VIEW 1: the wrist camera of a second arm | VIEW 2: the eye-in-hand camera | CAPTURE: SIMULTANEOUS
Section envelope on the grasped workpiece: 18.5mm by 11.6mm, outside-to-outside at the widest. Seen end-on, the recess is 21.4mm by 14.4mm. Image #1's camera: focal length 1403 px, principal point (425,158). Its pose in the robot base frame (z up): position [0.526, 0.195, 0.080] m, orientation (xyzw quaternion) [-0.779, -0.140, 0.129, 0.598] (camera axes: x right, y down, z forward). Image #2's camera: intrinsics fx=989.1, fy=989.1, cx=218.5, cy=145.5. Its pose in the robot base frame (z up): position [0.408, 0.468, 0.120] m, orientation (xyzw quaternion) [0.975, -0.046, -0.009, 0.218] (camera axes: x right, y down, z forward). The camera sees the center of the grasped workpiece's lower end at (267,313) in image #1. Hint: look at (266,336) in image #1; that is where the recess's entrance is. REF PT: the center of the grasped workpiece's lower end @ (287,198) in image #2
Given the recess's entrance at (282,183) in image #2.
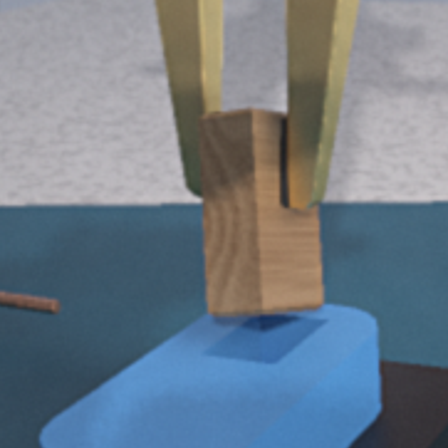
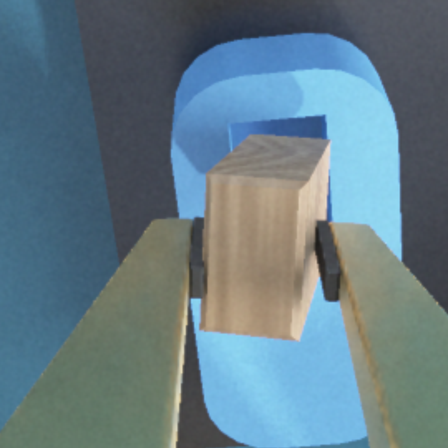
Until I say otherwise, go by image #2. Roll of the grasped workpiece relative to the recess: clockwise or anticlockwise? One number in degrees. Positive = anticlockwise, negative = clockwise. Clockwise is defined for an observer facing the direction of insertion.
-7
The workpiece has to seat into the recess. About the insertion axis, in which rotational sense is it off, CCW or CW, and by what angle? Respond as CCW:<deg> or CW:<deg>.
CW:7
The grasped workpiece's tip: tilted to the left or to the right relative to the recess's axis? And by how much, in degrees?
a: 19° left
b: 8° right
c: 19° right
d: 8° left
b
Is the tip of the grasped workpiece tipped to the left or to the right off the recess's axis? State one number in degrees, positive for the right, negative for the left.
8
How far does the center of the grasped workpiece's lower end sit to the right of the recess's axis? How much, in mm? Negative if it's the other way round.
0.5
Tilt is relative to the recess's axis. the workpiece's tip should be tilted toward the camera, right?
yes
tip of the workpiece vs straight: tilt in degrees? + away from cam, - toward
+18°
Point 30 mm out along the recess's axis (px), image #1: (255,173)
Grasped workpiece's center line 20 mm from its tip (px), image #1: (261,200)
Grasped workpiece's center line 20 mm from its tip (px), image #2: (269,229)
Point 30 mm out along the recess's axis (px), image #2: (296,295)
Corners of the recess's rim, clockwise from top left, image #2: (227,123), (326,114), (333,240), (241,248)
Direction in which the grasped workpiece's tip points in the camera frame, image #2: [0.18, -0.14, 0.97]
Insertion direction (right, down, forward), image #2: [0.00, -0.43, 0.90]
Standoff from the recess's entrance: 4.5 mm
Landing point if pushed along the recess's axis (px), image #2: (285,184)
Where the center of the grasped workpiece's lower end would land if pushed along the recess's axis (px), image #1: (268,337)
